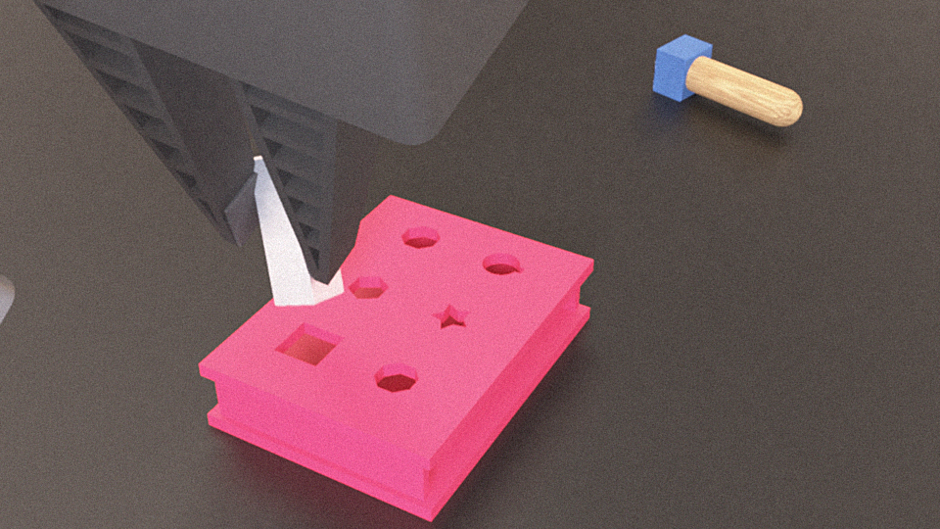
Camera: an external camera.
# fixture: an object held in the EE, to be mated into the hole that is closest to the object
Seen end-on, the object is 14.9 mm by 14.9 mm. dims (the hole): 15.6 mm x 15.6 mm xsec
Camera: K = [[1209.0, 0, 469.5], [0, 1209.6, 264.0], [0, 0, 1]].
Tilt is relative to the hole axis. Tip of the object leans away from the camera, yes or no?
No
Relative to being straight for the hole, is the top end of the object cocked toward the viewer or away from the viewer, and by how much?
Away from the viewer, 27°
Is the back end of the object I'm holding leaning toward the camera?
No.
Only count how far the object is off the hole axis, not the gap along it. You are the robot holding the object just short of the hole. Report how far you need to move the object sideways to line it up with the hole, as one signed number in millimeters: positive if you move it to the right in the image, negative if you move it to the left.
-1.5 mm
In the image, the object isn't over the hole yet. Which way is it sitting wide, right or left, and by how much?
Right, 1.5 mm
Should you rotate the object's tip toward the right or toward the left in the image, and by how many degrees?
Toward the left, 4°
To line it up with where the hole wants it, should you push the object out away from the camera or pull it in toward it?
Pull in
